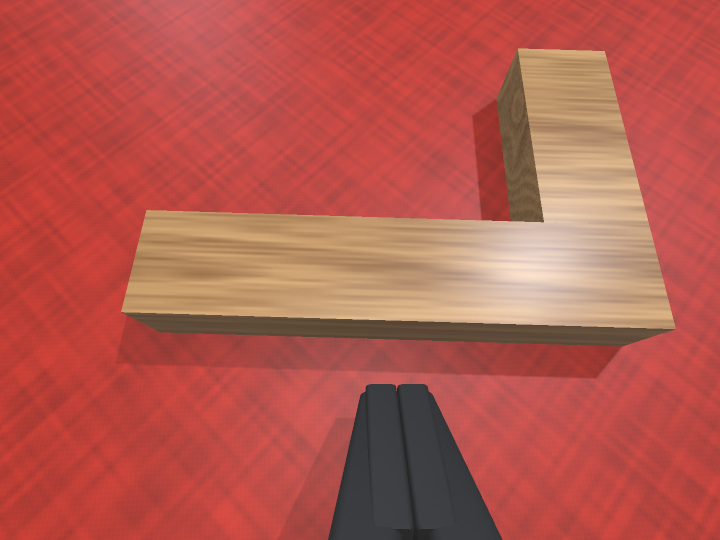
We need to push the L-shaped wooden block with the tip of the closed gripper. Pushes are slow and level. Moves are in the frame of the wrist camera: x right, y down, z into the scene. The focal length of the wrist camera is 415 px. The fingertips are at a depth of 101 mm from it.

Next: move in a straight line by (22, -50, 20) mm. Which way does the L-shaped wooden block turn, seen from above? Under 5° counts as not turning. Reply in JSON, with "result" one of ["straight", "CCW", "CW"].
{"result": "straight"}
